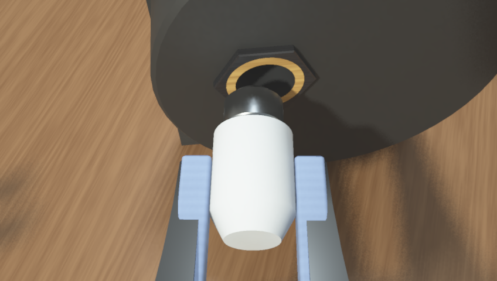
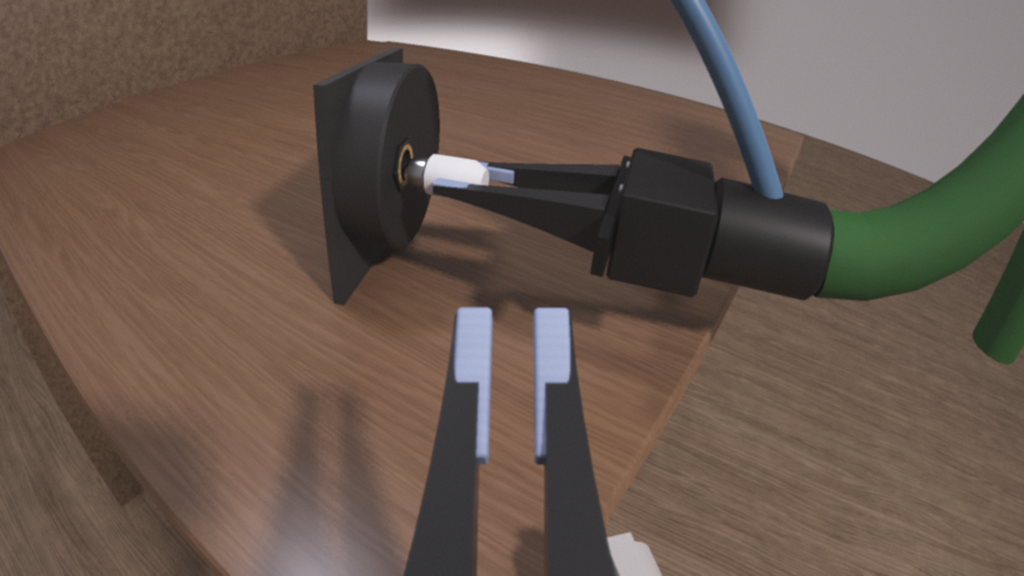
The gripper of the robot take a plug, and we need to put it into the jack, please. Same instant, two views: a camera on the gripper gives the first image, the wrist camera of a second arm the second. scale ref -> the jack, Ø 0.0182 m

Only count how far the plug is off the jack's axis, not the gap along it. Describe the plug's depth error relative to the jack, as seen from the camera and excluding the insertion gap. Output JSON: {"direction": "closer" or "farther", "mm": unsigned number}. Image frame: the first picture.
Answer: {"direction": "farther", "mm": 1}
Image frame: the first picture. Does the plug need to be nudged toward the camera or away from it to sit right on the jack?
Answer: Toward it
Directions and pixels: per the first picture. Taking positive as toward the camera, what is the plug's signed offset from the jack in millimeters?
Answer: -1 mm
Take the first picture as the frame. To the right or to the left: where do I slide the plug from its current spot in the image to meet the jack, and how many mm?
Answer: To the right, 4 mm
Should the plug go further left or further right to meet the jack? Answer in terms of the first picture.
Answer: right
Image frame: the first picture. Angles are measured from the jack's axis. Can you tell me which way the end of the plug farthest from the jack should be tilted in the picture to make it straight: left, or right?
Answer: Right
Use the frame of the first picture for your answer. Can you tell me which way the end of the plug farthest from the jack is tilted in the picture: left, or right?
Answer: Left
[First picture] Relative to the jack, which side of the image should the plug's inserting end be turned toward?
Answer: Left
